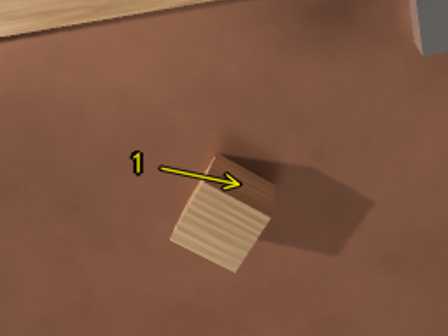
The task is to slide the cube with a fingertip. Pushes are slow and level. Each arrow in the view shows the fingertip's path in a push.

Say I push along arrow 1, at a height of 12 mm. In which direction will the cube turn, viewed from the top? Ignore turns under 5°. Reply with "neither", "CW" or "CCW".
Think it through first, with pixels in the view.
The push goes from (161, 168) to (238, 184).
In the view, it goes mostly right.
The center of mass is at (225, 211). Projected to the push's height, it's at (226, 207).
The push's line passes above the center of mass.
Pushing right, above the center of mass, turns it clockwise.
Answer: CW
